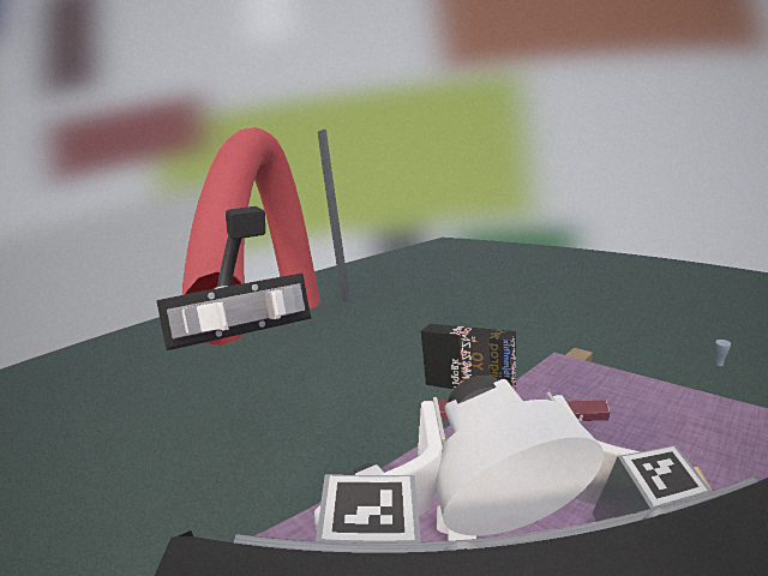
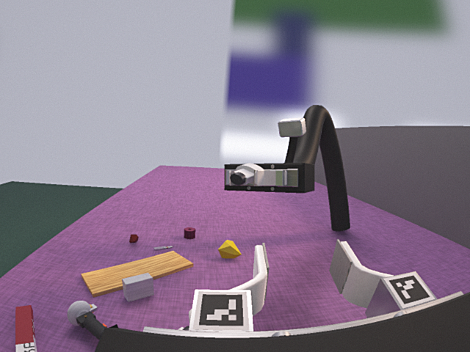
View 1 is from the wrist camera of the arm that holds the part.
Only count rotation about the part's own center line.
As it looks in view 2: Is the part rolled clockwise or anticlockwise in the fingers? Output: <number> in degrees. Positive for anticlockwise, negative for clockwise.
-24

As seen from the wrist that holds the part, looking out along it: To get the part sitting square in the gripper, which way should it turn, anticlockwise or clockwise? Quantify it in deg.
Clockwise, 24°

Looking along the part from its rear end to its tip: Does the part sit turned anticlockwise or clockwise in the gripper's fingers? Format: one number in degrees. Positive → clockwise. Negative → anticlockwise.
-24

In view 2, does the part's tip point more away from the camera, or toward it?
Toward
